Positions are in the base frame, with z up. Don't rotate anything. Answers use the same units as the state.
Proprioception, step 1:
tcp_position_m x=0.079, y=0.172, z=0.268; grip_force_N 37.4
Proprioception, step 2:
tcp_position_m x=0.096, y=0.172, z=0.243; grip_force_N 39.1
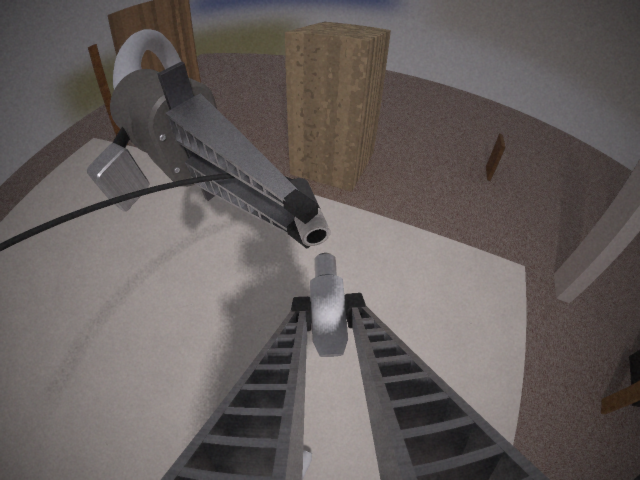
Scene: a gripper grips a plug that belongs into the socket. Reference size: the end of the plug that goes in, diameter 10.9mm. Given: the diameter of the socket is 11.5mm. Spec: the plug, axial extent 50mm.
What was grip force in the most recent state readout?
39.1 N
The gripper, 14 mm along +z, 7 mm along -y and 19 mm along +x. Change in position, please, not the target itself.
x=0.019, y=-0.007, z=0.014
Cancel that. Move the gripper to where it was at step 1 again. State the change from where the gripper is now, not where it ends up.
x=-0.017, y=0.000, z=0.025
